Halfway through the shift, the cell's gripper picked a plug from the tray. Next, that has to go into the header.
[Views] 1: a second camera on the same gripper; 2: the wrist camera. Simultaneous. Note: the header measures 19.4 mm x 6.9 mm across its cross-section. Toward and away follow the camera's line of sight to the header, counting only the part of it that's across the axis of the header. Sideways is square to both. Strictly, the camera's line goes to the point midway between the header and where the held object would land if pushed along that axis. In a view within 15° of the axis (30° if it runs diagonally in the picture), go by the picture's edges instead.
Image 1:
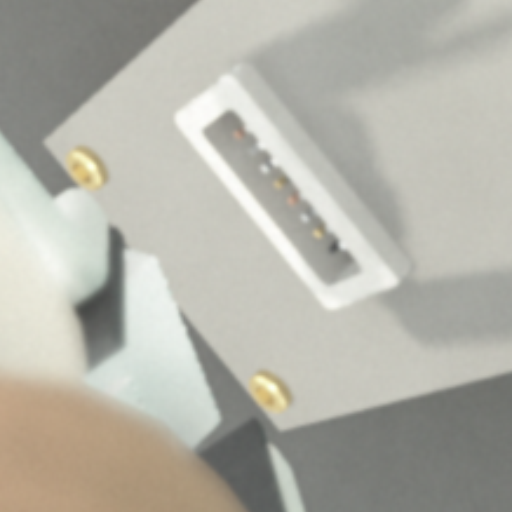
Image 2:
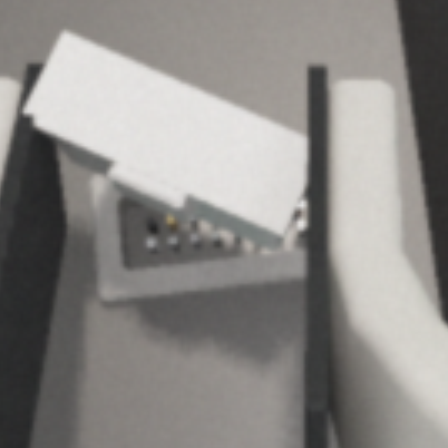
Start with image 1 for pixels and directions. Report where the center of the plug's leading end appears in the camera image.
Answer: (165, 332)

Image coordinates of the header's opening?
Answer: (280, 199)

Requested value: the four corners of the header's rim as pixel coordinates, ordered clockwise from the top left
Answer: (197, 130), (231, 106), (365, 271), (325, 288)

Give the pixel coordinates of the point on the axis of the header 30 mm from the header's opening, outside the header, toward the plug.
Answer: (58, 406)

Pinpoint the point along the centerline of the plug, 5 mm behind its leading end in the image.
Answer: (128, 368)

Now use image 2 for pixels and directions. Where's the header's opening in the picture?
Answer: (224, 220)

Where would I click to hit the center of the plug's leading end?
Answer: (188, 170)

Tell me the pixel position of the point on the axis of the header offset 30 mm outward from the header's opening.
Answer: (204, 159)

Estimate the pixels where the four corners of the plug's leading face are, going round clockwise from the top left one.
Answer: (101, 89), (310, 181), (277, 254), (66, 160)

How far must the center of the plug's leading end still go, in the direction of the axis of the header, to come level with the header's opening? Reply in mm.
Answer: 17 mm

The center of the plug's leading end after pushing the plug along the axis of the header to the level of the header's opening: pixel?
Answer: (201, 204)

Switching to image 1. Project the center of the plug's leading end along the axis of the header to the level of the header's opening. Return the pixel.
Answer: (283, 221)

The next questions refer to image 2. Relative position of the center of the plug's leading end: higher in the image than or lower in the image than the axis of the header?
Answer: higher

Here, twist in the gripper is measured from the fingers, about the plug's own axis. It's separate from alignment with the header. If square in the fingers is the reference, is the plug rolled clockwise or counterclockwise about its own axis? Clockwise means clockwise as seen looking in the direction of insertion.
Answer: clockwise

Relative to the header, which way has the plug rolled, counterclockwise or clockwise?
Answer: clockwise
